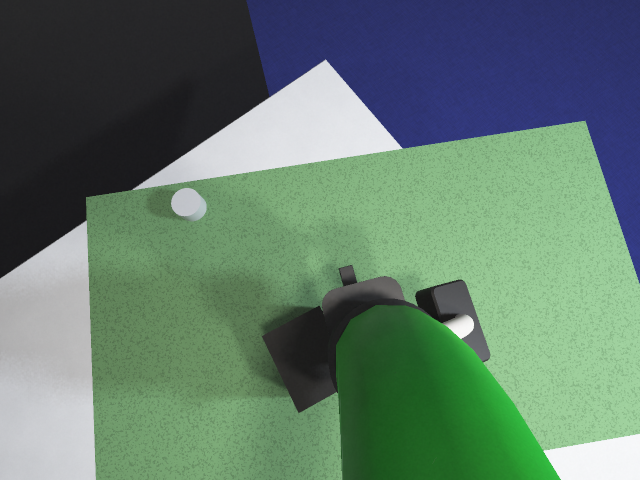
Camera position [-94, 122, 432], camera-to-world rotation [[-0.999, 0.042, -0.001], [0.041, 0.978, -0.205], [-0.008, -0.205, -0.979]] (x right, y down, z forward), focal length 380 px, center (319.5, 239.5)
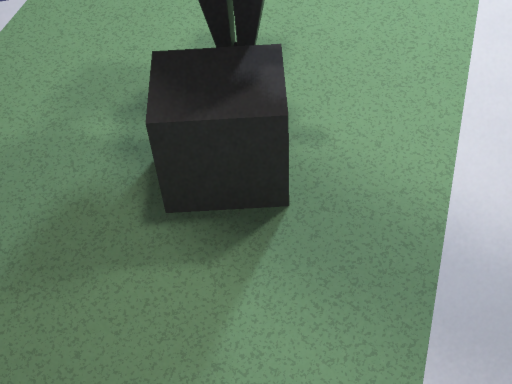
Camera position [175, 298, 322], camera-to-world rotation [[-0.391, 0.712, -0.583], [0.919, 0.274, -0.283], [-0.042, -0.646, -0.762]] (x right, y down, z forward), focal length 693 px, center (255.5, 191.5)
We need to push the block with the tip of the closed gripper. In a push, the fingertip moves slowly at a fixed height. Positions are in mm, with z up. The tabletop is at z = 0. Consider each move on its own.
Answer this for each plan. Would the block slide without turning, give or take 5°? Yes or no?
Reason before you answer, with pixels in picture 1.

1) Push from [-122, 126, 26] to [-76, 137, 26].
Center of mass: [310, 354]
Path: [350, 322] to [306, 334]
Looking along the push, its line passes 19 mm right of the center of mass.
Pushing on the right turns it counterclockwise.
Answer: No

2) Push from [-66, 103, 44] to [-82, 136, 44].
Center of mass: [310, 354]
Path: [295, 301] to [311, 334]
Looking along the push, its line passes 10 mm left of the center of mass.
Pushing on the left turns it clockwise.
Answer: No

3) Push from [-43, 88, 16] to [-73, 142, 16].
Center of mass: [310, 354]
Path: [275, 289] to [304, 339]
The line of the push goes through the center of mass.
That leaves almost no lever to turn it.
Answer: Yes

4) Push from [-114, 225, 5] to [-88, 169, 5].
Center of mass: [310, 354]
Path: [346, 419] to [319, 364]
Looking along the push, its line passes 1 mm right of the center of mass.
That leaves almost no lever to turn it.
Answer: Yes
